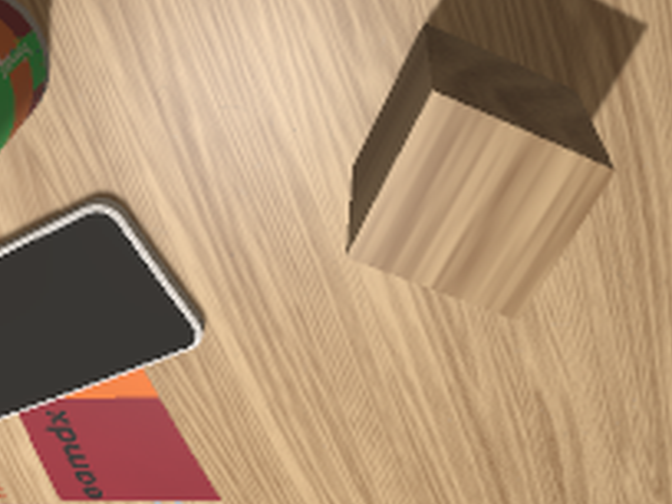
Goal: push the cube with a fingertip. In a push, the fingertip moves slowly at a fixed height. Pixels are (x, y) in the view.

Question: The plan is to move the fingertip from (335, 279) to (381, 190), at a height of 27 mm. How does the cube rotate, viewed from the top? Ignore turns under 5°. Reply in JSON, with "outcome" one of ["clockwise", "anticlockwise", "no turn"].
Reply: {"outcome": "clockwise"}

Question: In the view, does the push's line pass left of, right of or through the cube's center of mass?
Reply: Left of it
